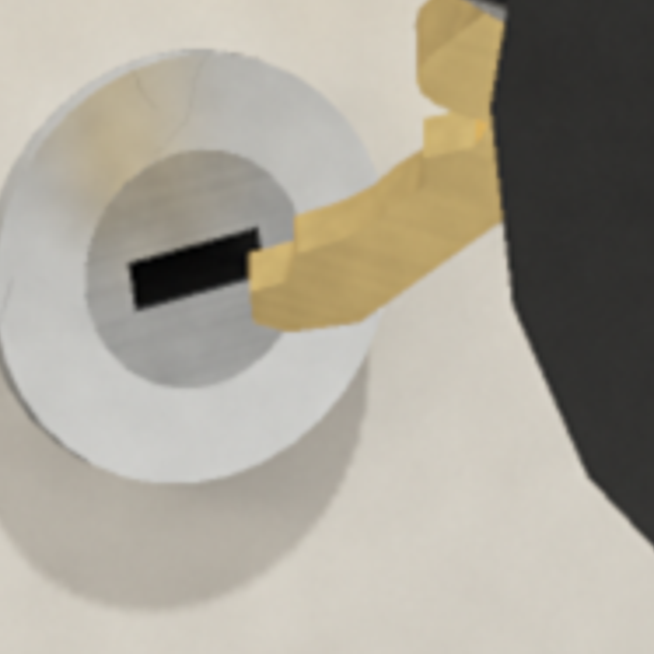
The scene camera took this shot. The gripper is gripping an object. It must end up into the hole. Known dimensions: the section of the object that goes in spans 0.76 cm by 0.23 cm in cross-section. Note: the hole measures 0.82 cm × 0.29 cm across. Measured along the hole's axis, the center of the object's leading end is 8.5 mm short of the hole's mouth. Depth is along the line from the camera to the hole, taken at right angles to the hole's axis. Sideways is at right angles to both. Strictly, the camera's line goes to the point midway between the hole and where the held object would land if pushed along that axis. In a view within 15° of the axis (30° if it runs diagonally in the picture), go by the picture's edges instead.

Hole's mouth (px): [196, 269]
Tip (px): [271, 309]
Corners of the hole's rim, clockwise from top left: [126, 262], [258, 226], [265, 275], [134, 312]
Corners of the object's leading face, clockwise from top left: [253, 284], [289, 294], [288, 333], [253, 323]
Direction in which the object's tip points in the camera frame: [-0.60, 0.45, 0.66]
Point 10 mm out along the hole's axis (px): [275, 299]
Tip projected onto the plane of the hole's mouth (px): [204, 282]

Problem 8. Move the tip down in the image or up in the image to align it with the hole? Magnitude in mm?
0.5 mm up

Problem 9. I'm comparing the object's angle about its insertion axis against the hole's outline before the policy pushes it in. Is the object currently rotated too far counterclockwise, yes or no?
No.

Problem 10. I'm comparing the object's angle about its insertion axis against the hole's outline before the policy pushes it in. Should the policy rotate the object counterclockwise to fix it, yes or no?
Yes.

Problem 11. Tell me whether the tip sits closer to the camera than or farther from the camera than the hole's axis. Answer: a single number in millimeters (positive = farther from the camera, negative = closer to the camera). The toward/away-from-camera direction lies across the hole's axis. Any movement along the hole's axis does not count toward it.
+0.8

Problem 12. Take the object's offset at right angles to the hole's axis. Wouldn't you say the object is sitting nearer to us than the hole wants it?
No

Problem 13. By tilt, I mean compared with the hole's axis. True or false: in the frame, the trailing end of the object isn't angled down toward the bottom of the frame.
True
